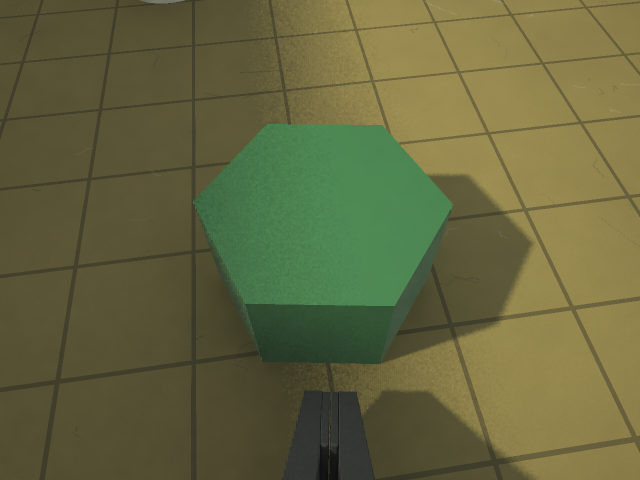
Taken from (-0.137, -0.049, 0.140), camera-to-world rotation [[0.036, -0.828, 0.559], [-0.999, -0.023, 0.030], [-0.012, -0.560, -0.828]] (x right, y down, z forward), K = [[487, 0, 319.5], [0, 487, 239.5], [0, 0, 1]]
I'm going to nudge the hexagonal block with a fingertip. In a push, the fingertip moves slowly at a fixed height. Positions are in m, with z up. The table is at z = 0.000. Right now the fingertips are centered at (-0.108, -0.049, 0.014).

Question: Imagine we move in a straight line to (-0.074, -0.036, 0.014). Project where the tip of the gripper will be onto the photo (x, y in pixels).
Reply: (287, 304)

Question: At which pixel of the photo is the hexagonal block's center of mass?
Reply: (322, 242)

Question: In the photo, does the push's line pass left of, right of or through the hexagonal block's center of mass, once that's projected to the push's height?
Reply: Left of it

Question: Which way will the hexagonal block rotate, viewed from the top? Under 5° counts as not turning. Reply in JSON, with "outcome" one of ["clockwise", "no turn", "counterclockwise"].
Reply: {"outcome": "clockwise"}
